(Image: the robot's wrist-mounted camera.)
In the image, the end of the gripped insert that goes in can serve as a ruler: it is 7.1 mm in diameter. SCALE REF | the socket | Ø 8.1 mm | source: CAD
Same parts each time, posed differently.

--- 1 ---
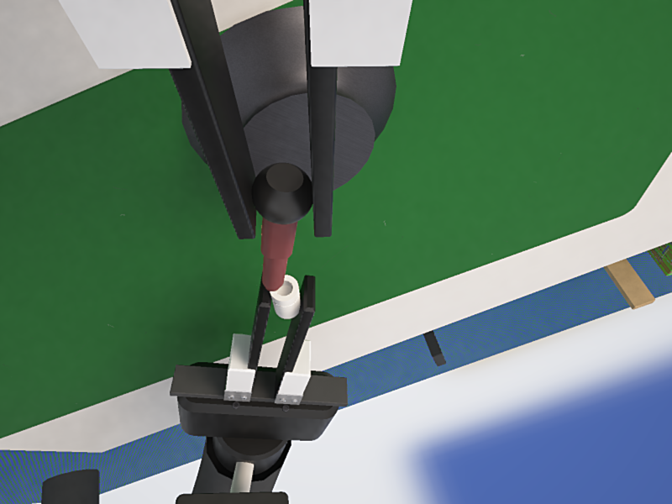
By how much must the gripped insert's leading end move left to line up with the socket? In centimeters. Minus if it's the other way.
-0.49
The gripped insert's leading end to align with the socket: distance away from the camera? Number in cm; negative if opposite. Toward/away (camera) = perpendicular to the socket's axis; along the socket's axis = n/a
0.08

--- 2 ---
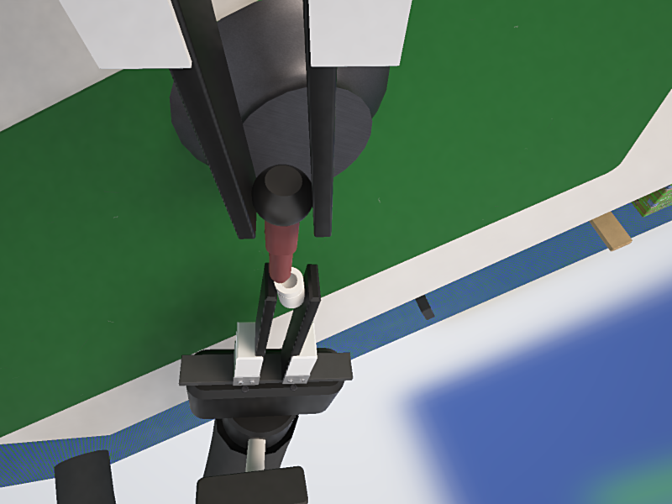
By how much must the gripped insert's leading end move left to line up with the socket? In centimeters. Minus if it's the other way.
-0.36

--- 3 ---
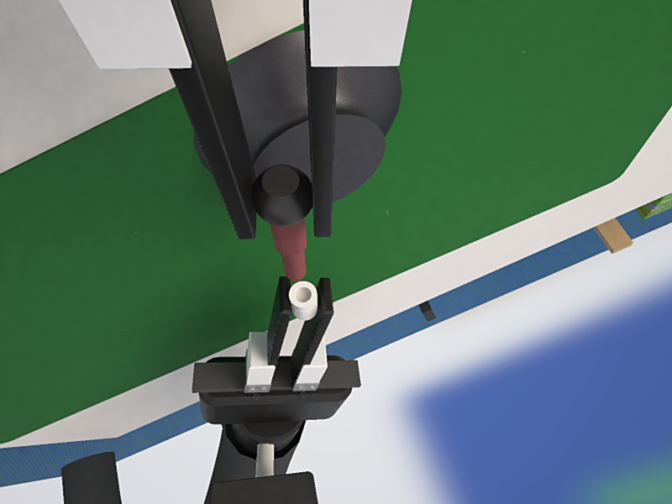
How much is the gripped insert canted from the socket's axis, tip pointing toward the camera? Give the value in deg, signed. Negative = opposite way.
0
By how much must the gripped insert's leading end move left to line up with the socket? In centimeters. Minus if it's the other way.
-0.19
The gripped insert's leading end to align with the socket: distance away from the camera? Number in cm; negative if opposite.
-0.47

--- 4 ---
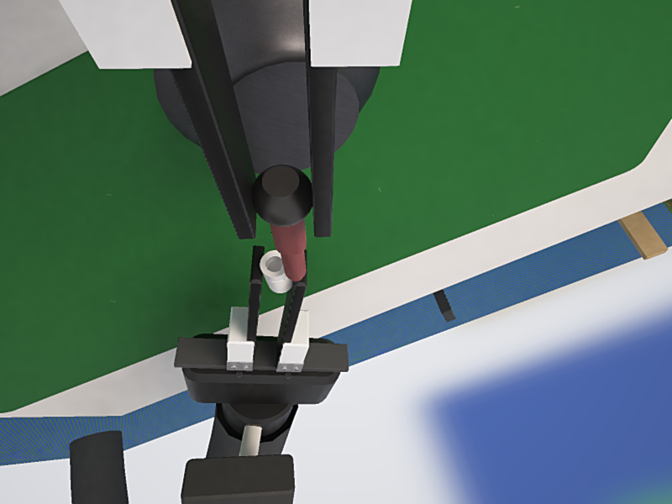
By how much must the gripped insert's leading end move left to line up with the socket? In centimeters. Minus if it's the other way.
0.80
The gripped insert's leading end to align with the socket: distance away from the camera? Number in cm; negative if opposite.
0.91

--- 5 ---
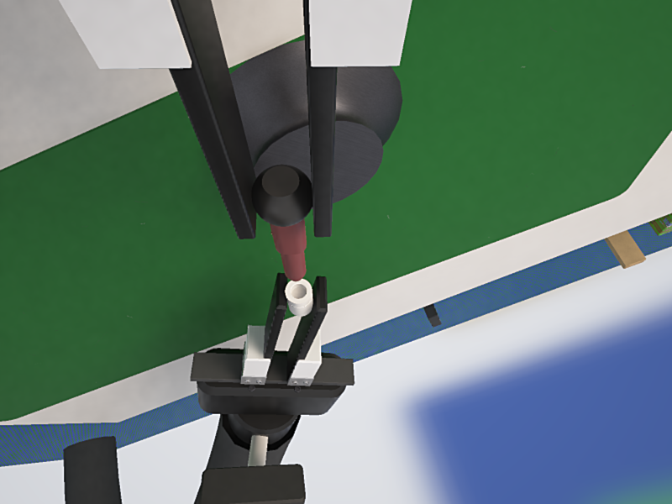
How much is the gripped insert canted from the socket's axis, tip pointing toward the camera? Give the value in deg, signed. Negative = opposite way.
0
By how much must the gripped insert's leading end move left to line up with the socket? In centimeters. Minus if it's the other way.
0.00
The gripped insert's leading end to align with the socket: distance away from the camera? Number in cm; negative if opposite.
0.00

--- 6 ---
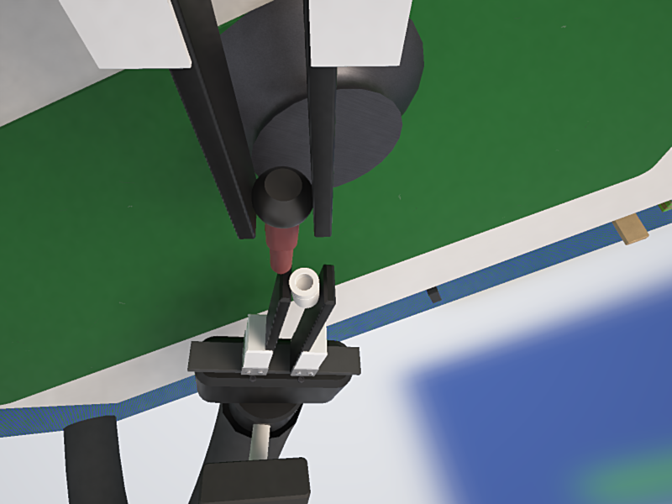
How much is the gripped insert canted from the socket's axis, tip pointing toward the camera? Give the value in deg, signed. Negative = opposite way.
-2
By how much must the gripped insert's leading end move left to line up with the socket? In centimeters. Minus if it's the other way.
-0.92
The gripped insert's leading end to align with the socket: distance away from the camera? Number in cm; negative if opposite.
-0.94

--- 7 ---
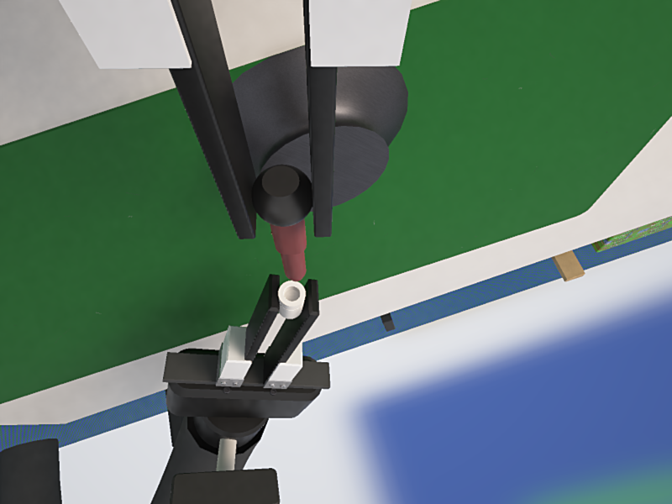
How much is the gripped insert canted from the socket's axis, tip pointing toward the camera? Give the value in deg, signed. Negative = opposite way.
-1
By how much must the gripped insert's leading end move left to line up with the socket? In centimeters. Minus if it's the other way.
0.06
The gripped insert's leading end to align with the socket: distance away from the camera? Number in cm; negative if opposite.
-0.19

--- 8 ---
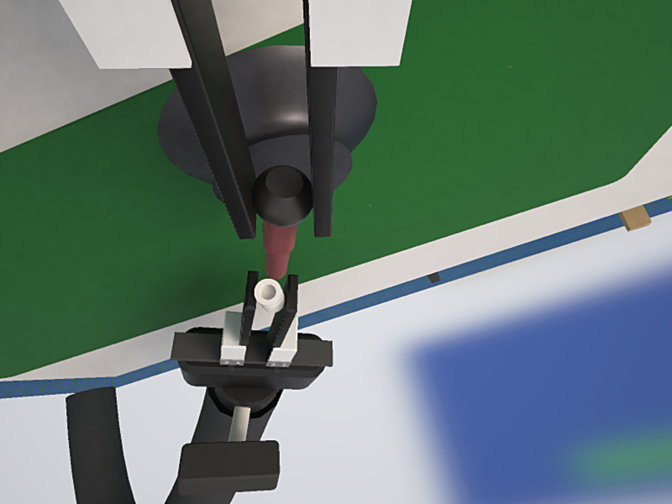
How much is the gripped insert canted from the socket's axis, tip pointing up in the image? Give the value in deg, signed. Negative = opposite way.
-6
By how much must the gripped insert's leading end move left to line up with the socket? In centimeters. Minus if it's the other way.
0.62
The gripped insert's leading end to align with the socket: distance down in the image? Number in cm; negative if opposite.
0.41
